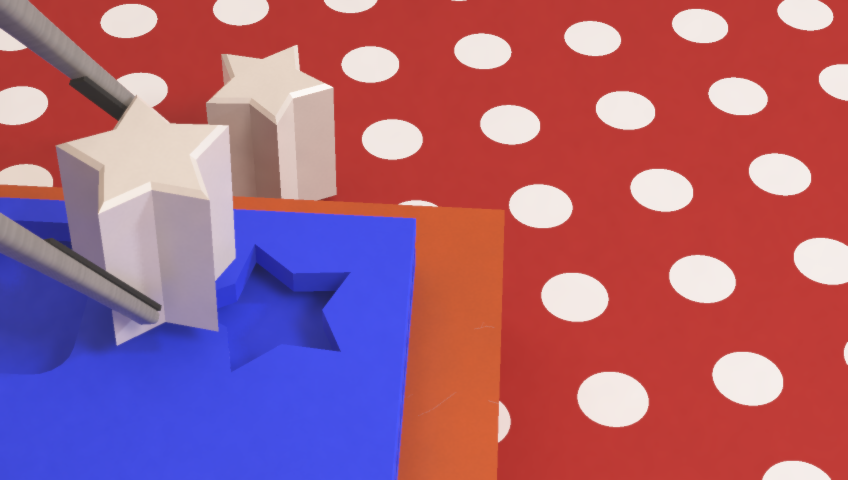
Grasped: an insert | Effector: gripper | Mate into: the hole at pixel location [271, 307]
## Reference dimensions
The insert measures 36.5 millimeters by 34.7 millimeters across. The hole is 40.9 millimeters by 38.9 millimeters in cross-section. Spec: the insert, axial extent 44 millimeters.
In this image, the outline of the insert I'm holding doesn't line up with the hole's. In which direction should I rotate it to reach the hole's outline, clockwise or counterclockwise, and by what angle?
Counterclockwise, 2°.
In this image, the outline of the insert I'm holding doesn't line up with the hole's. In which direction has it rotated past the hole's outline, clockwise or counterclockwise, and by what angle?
Clockwise, 2°.
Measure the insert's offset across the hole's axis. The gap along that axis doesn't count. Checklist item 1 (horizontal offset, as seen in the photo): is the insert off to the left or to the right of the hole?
Left
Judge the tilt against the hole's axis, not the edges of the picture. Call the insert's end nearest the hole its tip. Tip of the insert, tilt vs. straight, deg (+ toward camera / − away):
-2°
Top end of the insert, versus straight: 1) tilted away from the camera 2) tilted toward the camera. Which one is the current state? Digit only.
2
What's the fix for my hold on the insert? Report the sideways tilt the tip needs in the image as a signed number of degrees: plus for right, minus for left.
2°
